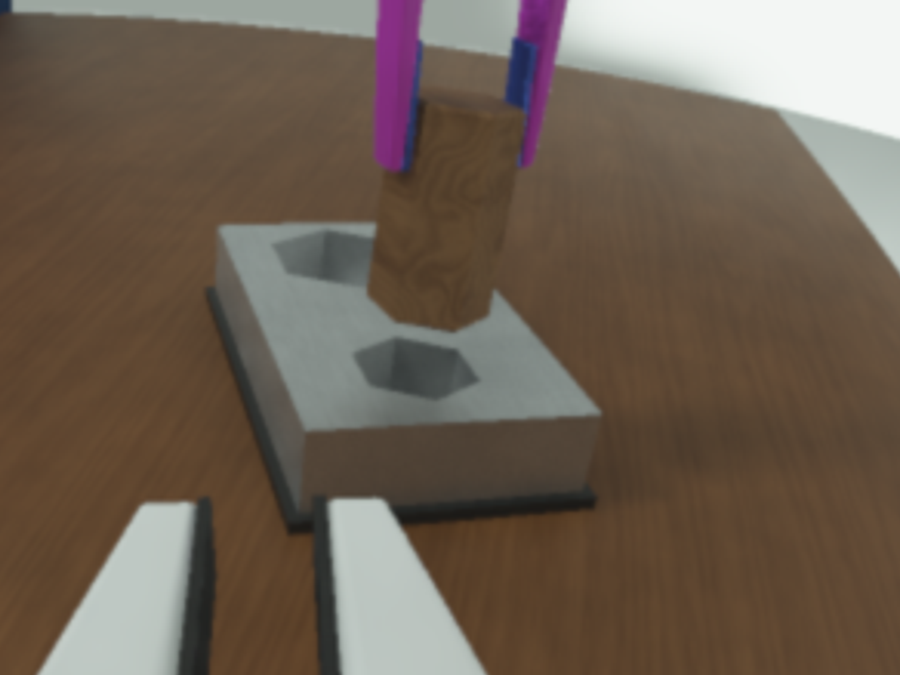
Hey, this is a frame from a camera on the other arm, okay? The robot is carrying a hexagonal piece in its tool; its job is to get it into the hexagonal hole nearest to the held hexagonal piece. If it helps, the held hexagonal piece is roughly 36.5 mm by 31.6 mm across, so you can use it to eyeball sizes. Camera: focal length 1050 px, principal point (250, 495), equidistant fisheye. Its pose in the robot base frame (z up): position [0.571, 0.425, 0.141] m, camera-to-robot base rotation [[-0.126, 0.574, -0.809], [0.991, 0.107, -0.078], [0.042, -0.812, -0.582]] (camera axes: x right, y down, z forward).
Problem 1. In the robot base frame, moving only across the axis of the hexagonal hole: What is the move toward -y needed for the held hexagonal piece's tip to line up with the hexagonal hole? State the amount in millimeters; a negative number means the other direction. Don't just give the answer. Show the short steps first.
Move to the right ≈ -1.0 mm, along [0.08, 1.00, 0.00]
Move further from the camera ≈ 0.8 mm, along [-1.00, 0.08, 0.00]
y: -1.0 × 1.0 + 0.8 × 0.08 = -0.9 mm
Answer: 0.9

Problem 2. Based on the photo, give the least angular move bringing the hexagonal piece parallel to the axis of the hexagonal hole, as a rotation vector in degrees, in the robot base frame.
[2, 3, 0]

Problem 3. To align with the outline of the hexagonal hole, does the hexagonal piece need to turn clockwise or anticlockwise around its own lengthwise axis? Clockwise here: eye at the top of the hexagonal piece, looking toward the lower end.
clockwise

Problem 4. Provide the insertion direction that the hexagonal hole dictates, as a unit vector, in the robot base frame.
[0.00, 0.00, -1.00]

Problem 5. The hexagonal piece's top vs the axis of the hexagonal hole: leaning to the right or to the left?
right

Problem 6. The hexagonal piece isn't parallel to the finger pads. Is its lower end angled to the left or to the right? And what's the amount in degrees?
3° left

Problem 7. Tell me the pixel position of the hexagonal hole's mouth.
(415, 367)

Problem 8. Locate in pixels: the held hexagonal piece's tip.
(426, 308)

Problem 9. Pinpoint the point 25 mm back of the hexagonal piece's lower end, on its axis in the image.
(440, 228)

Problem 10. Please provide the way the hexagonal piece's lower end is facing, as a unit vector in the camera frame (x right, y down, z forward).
[-0.09, 0.84, 0.54]

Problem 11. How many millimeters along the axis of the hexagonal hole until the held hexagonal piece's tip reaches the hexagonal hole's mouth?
20.0 mm

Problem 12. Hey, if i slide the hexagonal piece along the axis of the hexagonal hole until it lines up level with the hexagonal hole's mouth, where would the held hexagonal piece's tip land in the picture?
(418, 368)
